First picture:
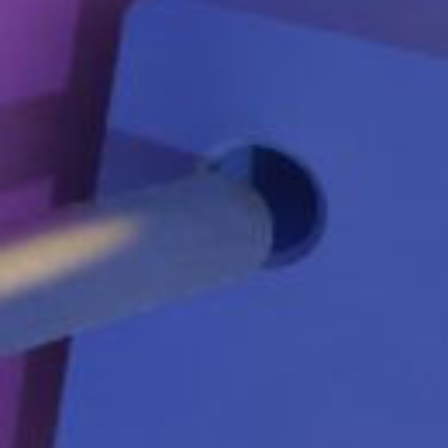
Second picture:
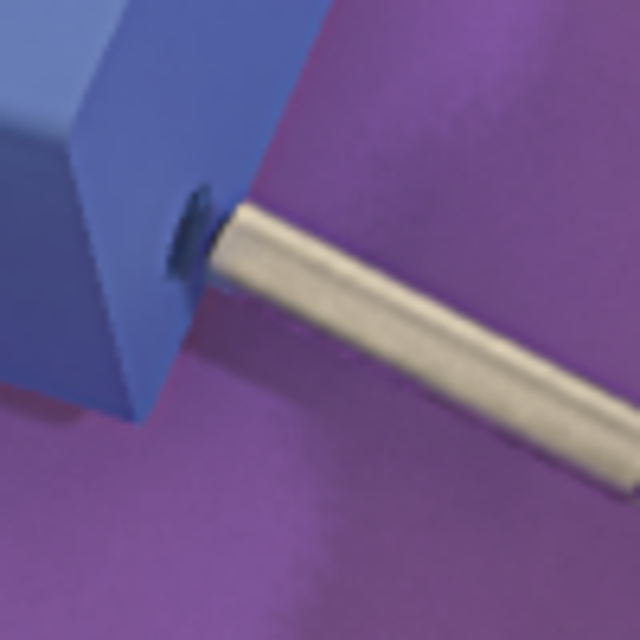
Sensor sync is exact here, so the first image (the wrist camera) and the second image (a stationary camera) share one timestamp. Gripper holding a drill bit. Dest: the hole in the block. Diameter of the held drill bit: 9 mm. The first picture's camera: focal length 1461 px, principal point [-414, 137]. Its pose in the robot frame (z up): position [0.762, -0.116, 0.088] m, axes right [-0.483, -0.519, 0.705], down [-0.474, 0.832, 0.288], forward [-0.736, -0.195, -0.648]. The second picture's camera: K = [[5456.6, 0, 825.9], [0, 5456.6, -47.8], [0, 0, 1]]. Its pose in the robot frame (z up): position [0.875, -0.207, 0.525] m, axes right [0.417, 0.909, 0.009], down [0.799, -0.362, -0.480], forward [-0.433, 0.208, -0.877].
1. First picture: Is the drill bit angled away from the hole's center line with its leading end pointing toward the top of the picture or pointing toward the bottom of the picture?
down
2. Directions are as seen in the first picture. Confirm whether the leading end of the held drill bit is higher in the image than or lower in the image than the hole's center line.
lower
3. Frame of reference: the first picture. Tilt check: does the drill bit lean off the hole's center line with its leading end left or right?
right
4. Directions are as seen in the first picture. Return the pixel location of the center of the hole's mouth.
[254, 203]
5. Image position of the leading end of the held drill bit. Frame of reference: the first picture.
[224, 225]
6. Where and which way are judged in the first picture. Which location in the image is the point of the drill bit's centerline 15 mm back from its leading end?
[122, 253]
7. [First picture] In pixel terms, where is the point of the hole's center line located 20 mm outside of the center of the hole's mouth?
[143, 285]
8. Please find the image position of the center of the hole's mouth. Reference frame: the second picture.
[188, 238]
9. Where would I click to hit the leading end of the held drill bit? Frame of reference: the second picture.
[218, 237]
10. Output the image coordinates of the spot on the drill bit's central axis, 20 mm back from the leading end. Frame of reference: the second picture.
[400, 333]
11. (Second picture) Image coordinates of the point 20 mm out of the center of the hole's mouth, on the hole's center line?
[382, 300]
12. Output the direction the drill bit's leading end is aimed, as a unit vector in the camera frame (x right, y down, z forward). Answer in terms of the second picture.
[-0.88, -0.46, 0.09]
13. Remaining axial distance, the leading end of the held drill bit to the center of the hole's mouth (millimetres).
2.4 mm
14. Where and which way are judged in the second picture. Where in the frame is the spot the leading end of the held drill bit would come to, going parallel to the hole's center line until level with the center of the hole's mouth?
[195, 229]
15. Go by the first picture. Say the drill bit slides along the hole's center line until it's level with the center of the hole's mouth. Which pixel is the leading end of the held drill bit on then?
[236, 215]
